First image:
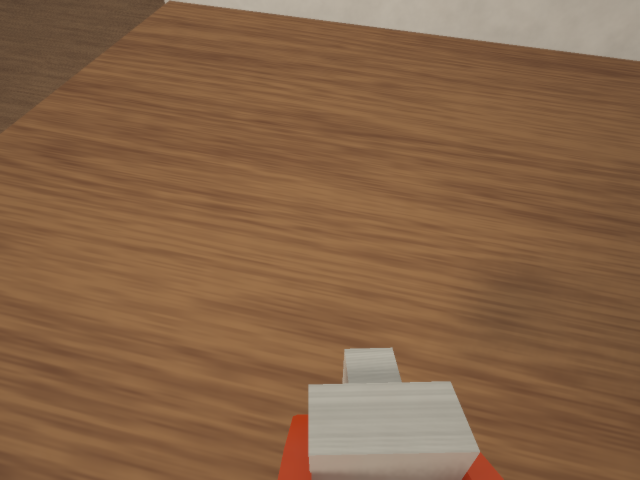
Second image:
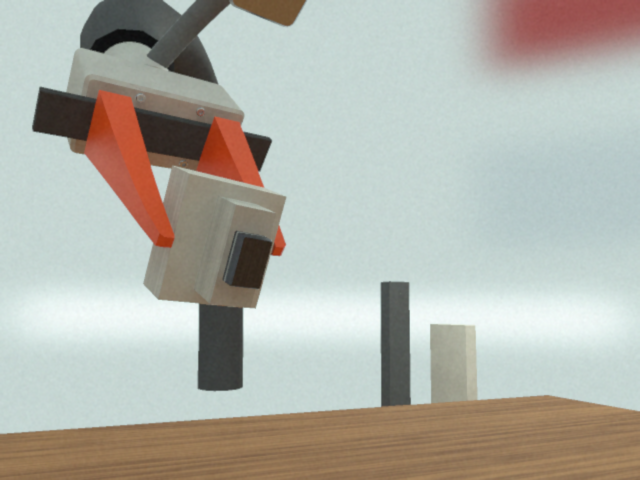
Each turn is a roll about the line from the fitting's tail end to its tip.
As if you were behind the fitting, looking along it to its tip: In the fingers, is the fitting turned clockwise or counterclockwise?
Counterclockwise
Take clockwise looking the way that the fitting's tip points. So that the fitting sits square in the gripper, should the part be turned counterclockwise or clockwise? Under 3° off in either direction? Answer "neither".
Clockwise
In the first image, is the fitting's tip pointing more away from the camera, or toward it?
Away
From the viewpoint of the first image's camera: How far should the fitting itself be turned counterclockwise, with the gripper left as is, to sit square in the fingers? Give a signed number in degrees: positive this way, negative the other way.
-4
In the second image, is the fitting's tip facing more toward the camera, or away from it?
Toward
